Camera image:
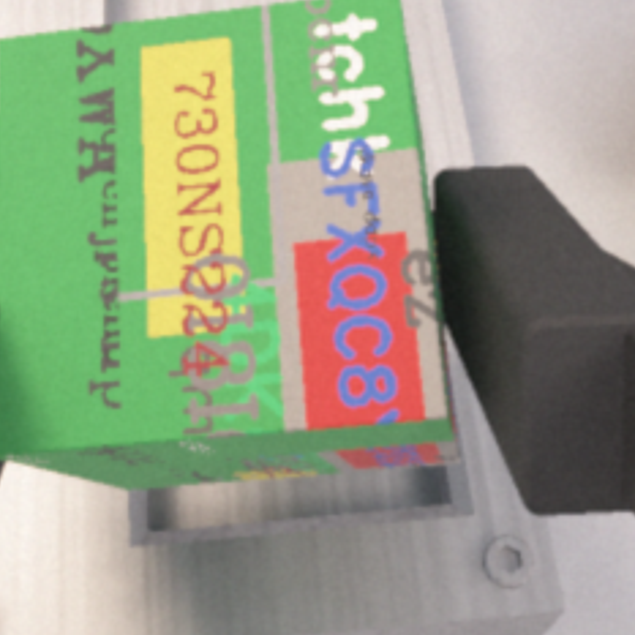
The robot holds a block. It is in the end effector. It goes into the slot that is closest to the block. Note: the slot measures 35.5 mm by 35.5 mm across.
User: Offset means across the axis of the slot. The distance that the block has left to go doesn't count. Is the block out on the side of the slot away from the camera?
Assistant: No
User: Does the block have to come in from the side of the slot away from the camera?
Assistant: No
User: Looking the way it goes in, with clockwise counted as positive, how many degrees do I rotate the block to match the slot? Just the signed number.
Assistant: -2
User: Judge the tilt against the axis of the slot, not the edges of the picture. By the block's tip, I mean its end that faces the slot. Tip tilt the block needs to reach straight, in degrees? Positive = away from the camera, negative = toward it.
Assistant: -13°
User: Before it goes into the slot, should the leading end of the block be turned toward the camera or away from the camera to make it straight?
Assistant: toward
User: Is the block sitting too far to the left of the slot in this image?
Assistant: Yes
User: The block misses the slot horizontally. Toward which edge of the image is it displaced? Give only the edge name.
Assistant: left
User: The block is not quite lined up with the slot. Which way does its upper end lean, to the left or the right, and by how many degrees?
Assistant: To the left, 9°
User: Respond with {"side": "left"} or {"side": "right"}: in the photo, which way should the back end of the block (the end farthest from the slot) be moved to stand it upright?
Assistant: {"side": "right"}
